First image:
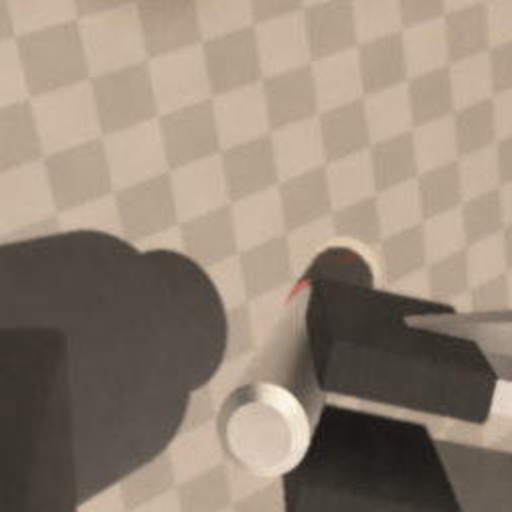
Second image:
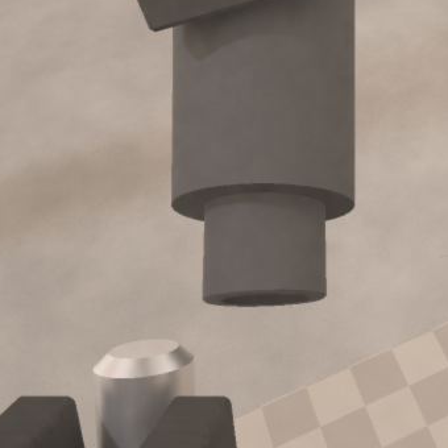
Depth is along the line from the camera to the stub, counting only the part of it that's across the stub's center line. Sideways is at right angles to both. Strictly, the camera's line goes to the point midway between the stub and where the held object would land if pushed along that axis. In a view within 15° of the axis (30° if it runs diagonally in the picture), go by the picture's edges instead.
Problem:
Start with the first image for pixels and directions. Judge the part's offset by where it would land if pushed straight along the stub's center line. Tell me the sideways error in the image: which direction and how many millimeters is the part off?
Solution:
Left, 10.0 mm
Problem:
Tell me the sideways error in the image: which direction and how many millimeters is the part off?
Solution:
Left, 10.0 mm
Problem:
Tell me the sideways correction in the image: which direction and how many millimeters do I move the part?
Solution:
Right, 10.0 mm
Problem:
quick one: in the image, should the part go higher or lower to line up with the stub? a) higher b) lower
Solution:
b
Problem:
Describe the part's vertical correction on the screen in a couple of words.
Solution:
Move it down
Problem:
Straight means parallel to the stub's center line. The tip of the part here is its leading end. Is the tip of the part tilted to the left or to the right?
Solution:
The tip is tilted to the right.
